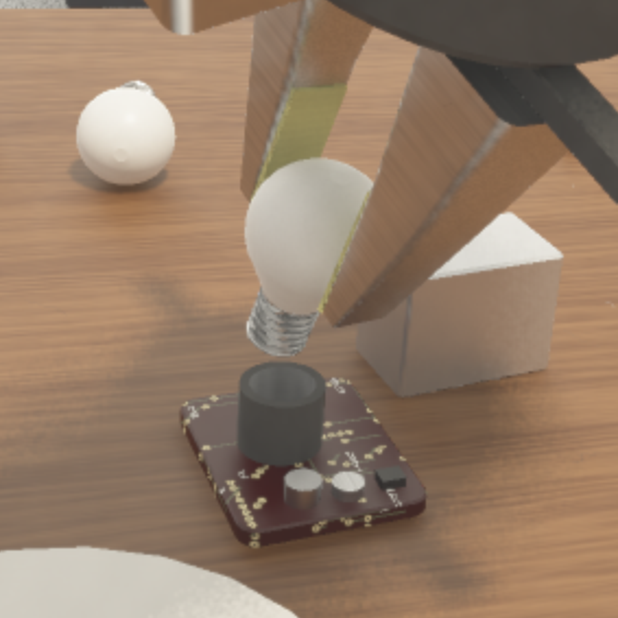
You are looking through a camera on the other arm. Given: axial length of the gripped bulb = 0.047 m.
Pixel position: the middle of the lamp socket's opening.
(282, 383)
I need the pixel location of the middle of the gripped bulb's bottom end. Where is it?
(275, 335)
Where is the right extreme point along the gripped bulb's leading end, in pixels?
(305, 341)
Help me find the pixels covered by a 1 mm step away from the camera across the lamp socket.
2.4
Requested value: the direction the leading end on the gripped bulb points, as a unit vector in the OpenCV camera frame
[-0.34, 0.74, 0.58]
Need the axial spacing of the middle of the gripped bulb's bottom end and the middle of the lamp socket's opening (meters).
0.011 m
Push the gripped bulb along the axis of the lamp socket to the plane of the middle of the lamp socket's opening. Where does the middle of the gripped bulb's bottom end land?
(273, 377)
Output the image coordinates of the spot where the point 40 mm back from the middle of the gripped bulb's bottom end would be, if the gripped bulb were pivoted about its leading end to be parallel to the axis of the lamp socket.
(285, 167)
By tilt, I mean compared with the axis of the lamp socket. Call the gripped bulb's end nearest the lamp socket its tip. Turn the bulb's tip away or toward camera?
toward
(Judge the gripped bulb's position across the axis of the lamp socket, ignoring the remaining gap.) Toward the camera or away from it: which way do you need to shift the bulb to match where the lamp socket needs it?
Toward
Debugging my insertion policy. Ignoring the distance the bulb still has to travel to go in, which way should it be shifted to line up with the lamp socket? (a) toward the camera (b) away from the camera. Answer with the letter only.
a
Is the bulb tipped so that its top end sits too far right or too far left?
right
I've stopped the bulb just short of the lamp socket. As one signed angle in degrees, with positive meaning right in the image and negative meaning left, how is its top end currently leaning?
14°
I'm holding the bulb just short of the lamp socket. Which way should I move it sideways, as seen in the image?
Right.
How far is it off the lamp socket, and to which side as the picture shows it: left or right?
2 mm to the left
